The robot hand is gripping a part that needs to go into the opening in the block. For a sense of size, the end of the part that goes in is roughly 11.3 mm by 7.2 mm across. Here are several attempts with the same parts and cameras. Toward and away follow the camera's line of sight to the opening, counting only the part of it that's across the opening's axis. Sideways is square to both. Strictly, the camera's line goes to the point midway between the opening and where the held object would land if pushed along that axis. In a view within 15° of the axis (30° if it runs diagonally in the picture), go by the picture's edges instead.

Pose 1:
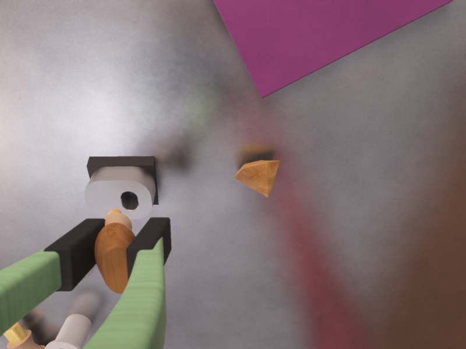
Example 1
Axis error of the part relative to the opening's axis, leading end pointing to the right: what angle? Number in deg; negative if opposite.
-10
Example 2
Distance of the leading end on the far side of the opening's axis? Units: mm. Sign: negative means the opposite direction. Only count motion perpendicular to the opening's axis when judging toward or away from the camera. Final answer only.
-0.6
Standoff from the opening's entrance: 17.0 mm

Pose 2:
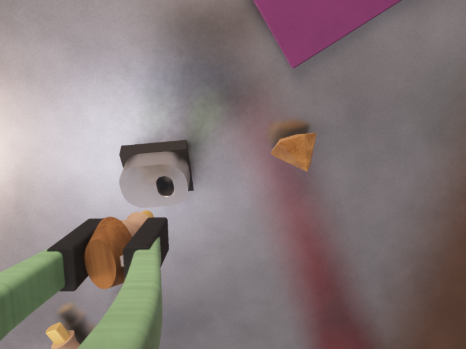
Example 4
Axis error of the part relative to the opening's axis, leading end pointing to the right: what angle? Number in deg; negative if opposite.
16
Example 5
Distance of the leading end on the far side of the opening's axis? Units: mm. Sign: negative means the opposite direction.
10.9
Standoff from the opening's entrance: 16.8 mm

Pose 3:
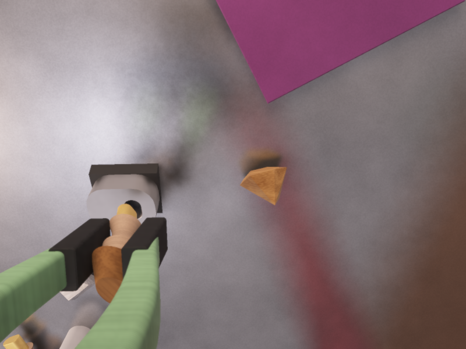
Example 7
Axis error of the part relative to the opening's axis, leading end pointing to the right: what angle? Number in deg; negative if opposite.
-7
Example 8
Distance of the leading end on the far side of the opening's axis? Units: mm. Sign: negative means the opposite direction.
-6.1
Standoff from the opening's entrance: 9.2 mm
